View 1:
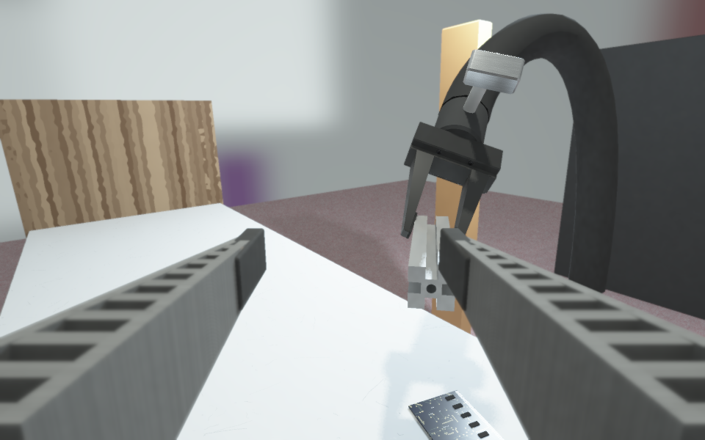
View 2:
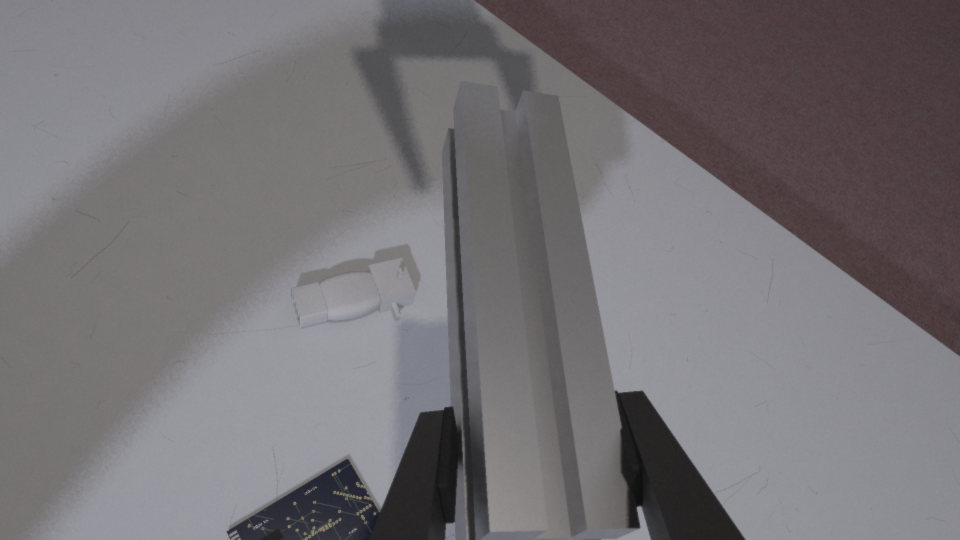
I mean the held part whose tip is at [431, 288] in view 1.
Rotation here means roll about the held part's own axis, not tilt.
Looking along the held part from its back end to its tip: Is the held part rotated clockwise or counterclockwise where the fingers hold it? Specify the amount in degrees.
clockwise, 20°
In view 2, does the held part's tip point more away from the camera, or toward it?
away
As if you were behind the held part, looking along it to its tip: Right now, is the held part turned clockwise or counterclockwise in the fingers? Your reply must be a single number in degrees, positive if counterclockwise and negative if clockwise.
-20
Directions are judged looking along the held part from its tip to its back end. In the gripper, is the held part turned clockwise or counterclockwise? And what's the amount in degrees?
counterclockwise, 20°
